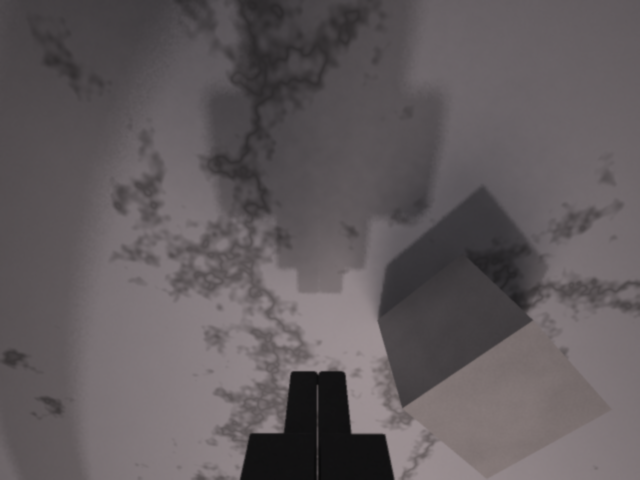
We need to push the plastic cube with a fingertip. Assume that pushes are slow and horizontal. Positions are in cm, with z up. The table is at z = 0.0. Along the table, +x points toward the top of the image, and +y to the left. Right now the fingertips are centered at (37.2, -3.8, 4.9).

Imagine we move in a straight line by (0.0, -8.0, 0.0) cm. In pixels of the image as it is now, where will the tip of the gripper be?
(489, 384)

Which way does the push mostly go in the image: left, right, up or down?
right

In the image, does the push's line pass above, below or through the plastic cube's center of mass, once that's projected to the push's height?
Through it

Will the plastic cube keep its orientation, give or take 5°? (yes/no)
yes

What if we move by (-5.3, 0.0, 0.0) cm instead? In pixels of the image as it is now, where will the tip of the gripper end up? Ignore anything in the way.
(318, 462)

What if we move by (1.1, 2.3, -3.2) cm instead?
(276, 323)

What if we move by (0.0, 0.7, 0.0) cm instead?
(302, 384)

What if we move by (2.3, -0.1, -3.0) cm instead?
(319, 307)

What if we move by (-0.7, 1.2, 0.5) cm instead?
(291, 404)

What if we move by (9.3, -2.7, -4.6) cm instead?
(371, 168)

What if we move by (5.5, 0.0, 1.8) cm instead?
(317, 304)

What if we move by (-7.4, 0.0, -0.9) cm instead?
(318, 470)
